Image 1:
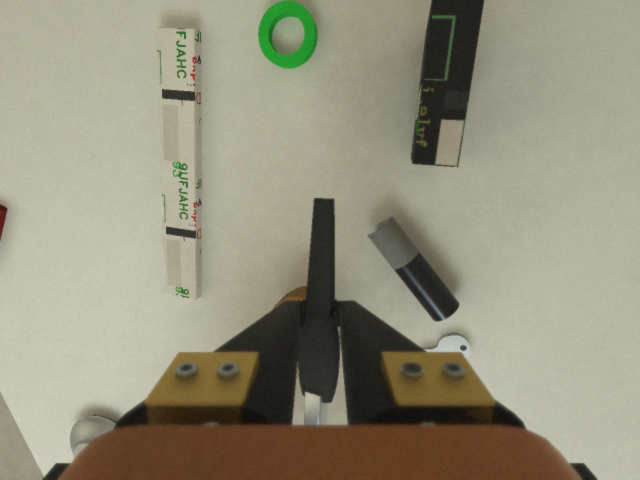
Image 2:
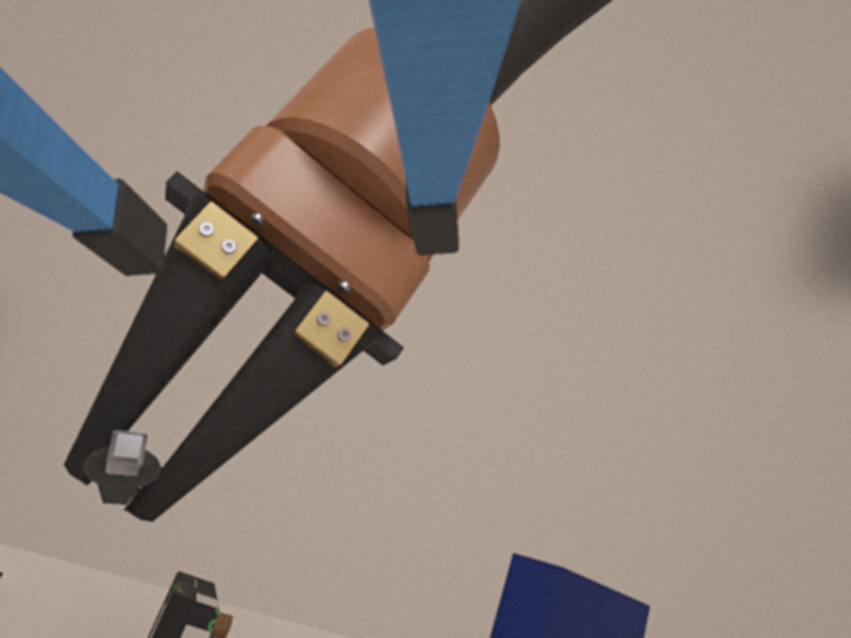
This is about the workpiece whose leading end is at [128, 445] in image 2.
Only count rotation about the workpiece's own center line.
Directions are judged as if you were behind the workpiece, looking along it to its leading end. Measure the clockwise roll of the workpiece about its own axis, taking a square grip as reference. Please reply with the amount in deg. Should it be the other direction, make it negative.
28

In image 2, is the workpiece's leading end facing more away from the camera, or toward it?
toward

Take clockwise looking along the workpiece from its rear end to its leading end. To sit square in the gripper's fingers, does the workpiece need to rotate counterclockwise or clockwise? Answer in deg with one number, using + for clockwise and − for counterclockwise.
-28
